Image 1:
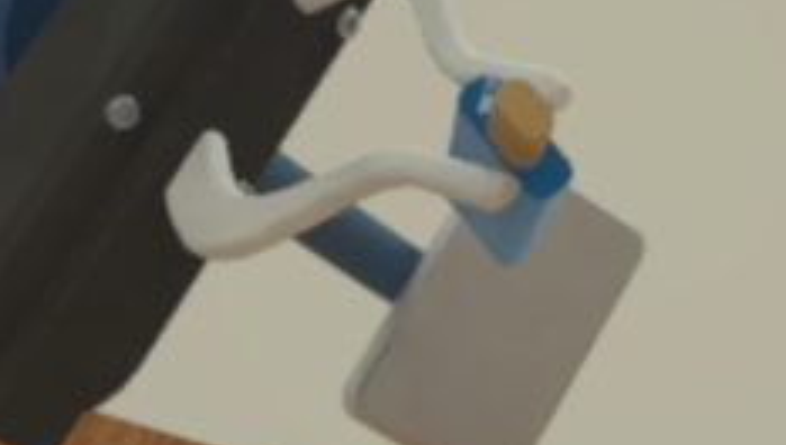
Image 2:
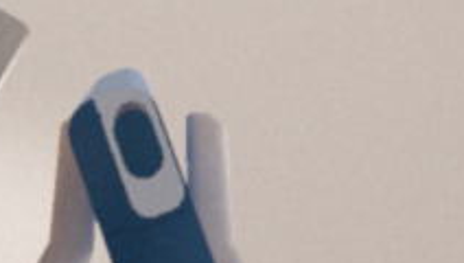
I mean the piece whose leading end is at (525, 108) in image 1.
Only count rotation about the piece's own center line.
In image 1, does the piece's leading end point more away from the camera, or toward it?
Toward

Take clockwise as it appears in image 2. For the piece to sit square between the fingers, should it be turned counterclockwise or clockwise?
Clockwise

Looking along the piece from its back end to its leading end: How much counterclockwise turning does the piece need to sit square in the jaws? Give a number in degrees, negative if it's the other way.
-22

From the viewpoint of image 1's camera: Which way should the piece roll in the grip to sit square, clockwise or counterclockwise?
Counterclockwise

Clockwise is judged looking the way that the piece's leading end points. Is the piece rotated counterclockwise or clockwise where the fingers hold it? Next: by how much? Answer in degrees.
22° counterclockwise
